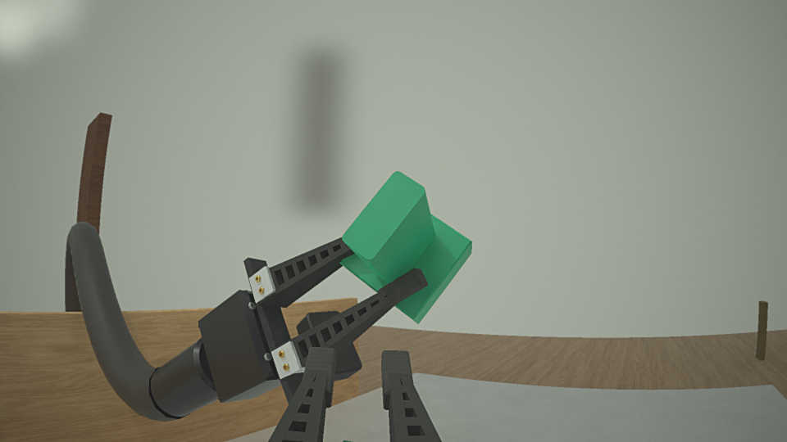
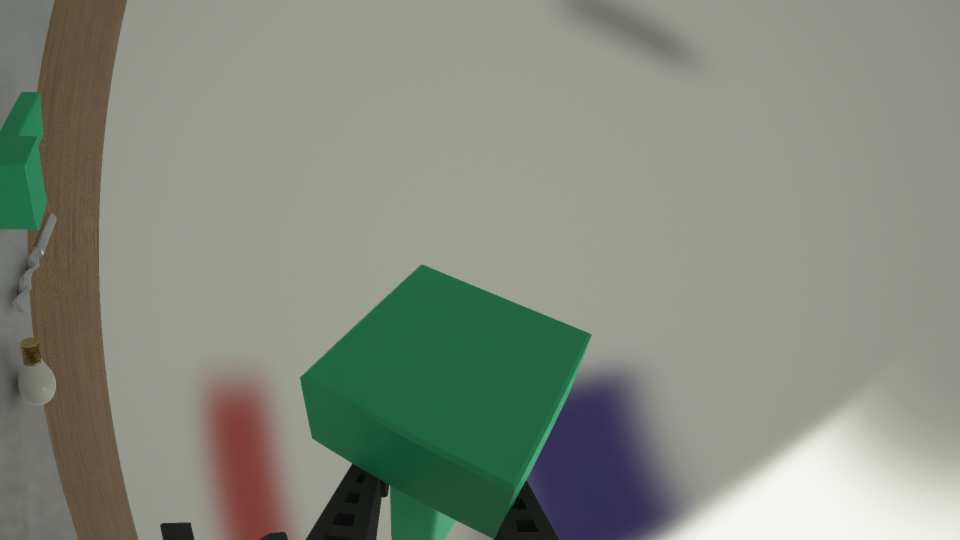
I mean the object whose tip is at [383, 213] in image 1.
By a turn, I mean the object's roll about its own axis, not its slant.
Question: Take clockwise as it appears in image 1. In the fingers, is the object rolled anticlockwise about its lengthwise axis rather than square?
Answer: Yes
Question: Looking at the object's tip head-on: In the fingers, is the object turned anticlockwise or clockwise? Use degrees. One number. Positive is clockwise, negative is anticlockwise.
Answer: -28
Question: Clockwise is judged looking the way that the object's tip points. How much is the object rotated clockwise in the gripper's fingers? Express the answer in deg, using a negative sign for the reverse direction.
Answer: +28
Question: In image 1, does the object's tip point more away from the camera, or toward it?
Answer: Toward
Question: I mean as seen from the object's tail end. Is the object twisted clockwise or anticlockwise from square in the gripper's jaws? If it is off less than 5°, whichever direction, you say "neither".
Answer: Clockwise
